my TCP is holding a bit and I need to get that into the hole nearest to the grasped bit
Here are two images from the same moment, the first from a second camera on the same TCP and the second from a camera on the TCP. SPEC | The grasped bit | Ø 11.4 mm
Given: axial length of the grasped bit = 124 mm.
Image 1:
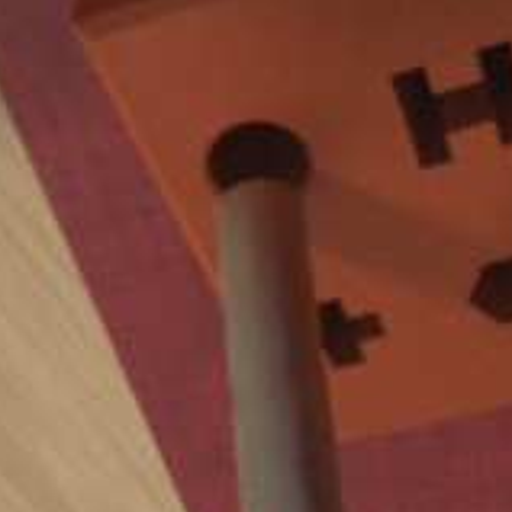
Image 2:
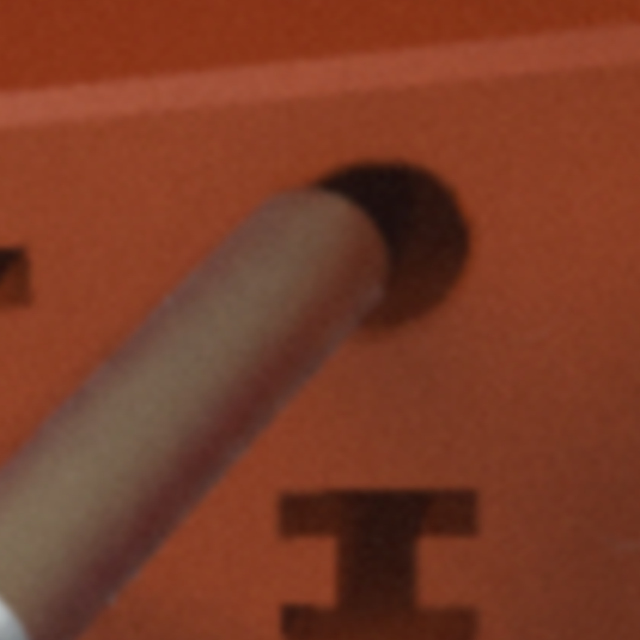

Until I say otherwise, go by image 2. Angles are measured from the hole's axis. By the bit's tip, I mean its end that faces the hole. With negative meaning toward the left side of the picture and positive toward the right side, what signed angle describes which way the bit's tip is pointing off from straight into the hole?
+10°

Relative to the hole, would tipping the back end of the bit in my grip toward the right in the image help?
Yes

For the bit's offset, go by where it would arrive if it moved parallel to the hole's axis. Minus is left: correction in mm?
3.6 mm

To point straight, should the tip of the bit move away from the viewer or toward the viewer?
away
